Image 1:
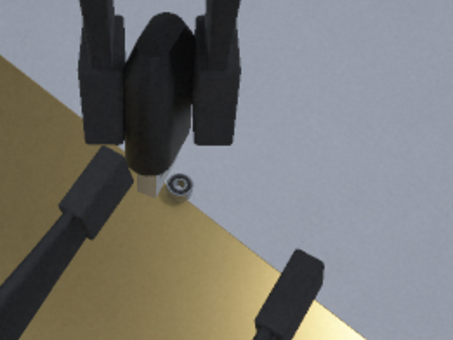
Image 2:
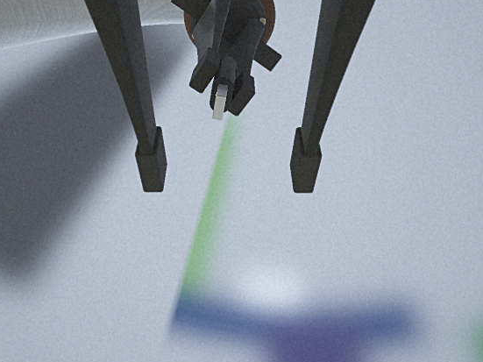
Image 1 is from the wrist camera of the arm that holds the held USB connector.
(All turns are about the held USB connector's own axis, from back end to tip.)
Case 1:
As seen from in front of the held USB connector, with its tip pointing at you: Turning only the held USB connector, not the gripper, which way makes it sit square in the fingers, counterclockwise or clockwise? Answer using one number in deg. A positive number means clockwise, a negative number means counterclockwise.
+25
